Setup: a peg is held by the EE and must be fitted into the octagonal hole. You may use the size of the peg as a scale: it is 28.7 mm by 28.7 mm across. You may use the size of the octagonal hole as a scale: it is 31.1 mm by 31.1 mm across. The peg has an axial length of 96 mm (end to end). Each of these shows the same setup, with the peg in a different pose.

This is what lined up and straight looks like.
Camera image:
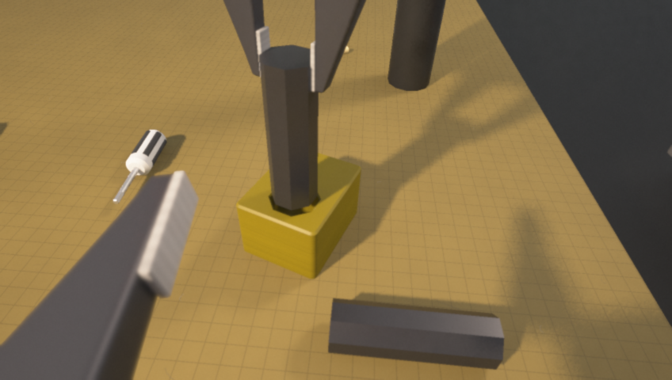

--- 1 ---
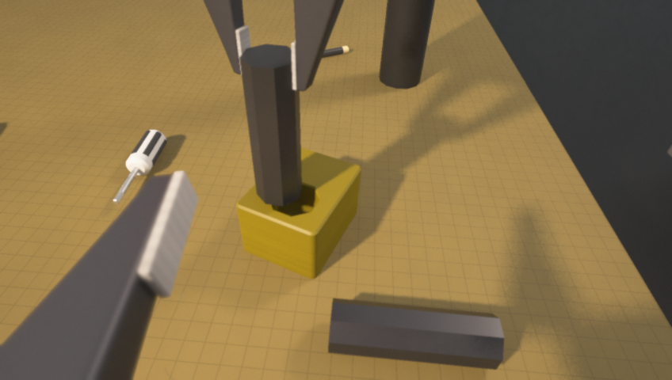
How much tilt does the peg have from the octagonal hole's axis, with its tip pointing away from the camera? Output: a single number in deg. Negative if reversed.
0
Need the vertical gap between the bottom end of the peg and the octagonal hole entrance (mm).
1.7

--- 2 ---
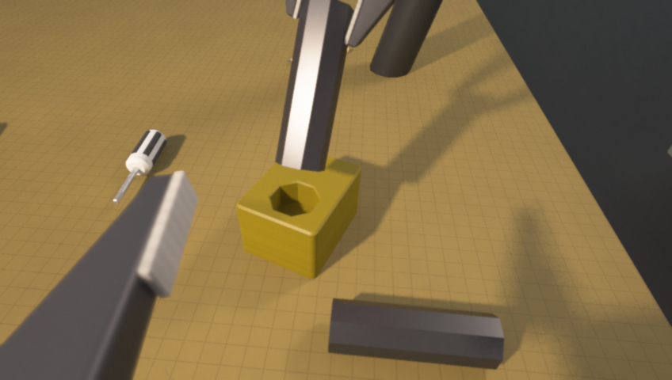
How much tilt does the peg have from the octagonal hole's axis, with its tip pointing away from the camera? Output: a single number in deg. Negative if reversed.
-32
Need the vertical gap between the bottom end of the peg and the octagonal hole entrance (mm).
31.0

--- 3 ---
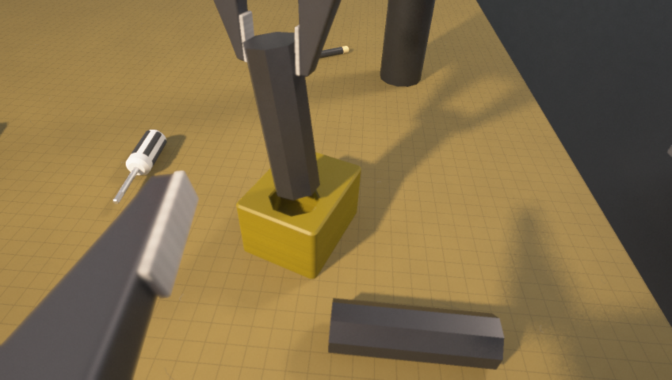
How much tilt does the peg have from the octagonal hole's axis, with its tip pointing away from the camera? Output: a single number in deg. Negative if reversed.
-5
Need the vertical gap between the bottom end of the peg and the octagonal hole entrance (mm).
8.4
